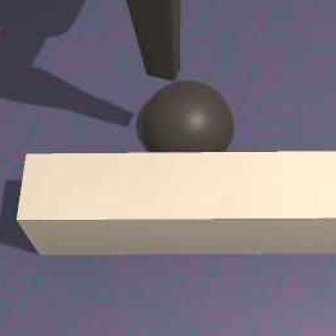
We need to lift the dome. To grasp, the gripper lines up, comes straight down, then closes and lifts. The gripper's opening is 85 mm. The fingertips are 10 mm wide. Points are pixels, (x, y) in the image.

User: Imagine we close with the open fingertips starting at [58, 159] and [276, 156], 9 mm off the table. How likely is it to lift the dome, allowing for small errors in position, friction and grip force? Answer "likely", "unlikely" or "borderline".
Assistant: unlikely
